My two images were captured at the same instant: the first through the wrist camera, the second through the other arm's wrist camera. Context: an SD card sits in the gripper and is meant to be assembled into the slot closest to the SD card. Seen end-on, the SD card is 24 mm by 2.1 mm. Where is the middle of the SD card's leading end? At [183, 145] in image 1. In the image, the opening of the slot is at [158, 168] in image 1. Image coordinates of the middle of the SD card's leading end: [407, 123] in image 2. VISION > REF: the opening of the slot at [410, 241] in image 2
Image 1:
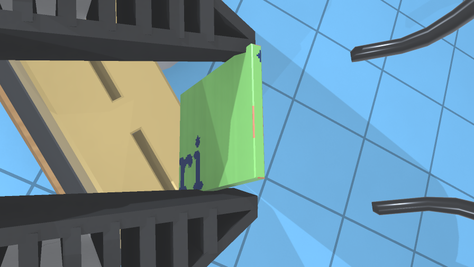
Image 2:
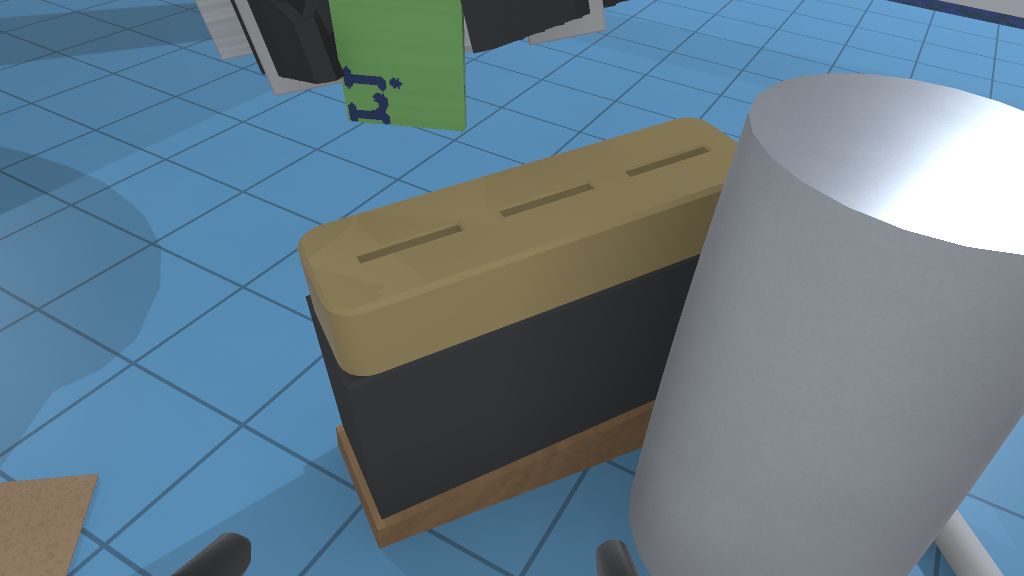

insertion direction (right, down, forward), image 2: [0.03, 0.75, 0.66]
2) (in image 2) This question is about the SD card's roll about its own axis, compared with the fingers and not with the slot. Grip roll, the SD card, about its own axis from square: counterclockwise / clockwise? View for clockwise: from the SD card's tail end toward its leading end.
clockwise
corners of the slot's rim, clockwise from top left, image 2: [356, 255], [457, 222], [462, 229], [360, 262]
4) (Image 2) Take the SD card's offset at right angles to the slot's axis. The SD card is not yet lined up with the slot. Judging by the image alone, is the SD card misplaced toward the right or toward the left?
Toward the right
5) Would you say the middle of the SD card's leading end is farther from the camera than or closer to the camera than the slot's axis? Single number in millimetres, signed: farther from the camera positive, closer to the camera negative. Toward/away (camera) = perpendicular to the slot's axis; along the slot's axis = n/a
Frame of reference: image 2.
1.3
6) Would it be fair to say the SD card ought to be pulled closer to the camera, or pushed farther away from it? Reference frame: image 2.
pulled
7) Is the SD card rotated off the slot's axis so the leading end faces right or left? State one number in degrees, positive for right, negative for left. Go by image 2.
-2
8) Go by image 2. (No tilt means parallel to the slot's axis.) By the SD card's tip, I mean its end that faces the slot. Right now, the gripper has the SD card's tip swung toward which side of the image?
Left
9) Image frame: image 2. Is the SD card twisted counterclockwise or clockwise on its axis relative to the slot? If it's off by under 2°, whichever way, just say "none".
clockwise
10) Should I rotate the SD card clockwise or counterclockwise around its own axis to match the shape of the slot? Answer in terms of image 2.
counterclockwise
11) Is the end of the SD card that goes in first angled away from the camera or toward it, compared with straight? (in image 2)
away
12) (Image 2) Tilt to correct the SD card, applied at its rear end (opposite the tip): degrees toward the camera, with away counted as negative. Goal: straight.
-6°
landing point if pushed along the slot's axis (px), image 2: [423, 236]
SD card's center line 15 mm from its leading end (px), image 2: [401, 56]
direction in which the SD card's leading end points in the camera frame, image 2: [-0.02, 0.68, 0.73]
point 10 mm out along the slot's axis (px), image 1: [168, 165]
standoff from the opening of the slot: 28.9 mm
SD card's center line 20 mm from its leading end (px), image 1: [225, 125]
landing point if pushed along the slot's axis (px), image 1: [151, 159]
